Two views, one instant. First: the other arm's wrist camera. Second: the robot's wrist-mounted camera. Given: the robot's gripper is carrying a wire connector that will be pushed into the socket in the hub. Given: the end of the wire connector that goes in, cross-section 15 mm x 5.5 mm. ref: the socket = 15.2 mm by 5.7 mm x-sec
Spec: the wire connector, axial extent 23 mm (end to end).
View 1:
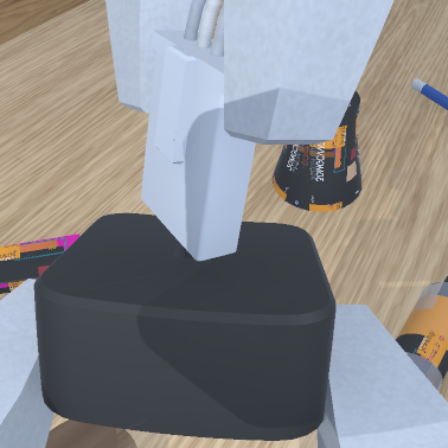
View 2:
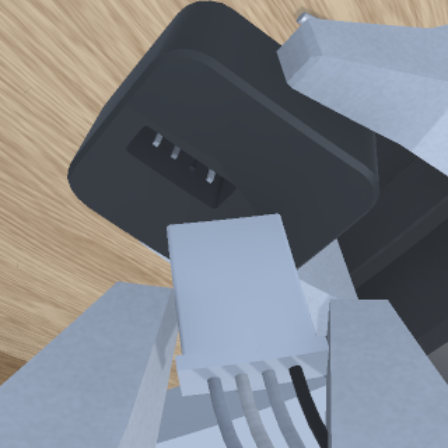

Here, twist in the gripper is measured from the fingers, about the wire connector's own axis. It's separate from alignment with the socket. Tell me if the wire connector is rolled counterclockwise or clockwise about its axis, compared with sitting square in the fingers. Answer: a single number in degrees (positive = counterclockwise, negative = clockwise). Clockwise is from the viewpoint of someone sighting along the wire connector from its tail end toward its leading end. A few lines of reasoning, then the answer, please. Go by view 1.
Across its leading end, its midline runs from (165, 228) to (204, 221)
Square in the fingers, that would run from (165, 229) to (204, 221)
So it's rolled about 1° clockwise
=> -1
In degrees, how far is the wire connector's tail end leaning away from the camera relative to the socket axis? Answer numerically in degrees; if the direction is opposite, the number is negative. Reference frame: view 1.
-16
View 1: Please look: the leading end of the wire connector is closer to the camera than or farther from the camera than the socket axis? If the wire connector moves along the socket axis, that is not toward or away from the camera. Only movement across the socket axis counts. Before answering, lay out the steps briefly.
View 1: leading end at (185, 225), socket at (200, 240)
View 2: leading end at (224, 232), socket at (180, 169)
Let g be the gap along the axis, d the offset away from view 1's camera, and s the offset to the right in view 1
s ≈ -2.0 mm
In view 1 it looks 1.8 mm out along the axis: 0.95 g + 0.31 d = 1.8
In view 2 it looks 8.1 mm across the axis (right is positive): -0.97 d + 0.24 s = 8.1
Solving: g = 4.8 mm, d = -8.8 mm
=> Closer
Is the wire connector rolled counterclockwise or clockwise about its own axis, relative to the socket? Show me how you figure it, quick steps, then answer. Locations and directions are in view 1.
Across its leading end, its midline runs from (165, 228) to (204, 221)
Matched to the socket, that would run from (163, 221) to (207, 228)
So it's rolled about 37° counterclockwise
=> Counterclockwise
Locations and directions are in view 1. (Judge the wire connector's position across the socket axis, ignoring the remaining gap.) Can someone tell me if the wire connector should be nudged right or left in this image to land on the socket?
It should be nudged right.
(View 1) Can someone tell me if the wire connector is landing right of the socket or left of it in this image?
It's landing left of it.
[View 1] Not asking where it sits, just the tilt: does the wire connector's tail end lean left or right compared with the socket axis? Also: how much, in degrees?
Right, 5°
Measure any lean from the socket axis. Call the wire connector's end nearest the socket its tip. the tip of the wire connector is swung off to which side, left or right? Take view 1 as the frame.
left
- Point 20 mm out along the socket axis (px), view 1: (206, 99)
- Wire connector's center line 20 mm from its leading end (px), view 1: (206, 72)
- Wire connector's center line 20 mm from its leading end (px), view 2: (250, 356)
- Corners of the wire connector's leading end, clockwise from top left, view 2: (166, 223), (280, 211), (279, 238), (169, 250)
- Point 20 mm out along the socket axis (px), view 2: (145, 275)
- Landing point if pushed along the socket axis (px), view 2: (229, 208)
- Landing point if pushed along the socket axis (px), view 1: (184, 261)
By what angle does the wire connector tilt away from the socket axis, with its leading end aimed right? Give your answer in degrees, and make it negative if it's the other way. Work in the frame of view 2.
-17
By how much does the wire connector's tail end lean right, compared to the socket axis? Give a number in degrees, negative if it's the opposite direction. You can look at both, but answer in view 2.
17
